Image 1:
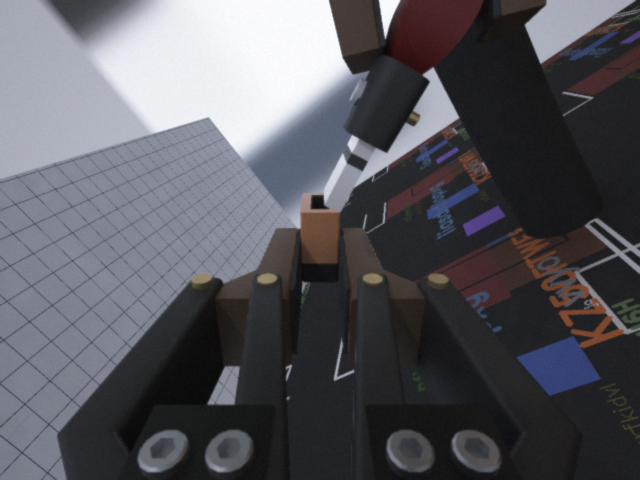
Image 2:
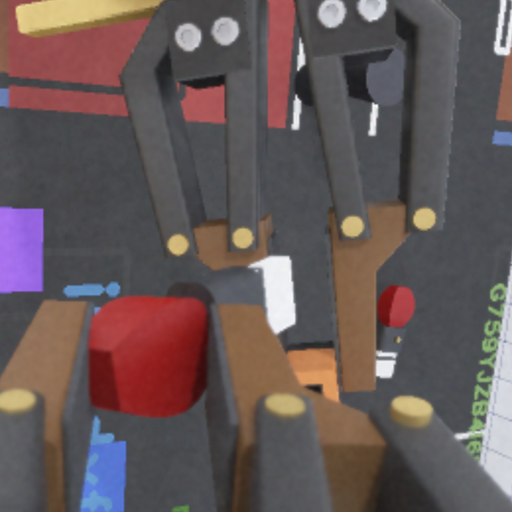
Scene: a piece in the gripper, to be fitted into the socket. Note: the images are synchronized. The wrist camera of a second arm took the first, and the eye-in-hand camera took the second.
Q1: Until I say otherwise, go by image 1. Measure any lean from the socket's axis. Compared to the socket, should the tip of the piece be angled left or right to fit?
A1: Right.
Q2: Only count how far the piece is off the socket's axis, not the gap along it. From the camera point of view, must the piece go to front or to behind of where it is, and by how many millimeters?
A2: To behind, 32.3 mm
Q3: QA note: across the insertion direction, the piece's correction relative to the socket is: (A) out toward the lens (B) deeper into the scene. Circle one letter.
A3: B
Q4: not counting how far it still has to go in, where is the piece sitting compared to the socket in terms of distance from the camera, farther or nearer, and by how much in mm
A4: nearer, 32.3 mm
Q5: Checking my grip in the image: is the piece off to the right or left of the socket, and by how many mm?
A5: Right, 3.1 mm
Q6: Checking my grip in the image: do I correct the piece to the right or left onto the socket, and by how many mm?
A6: Left, 3.1 mm
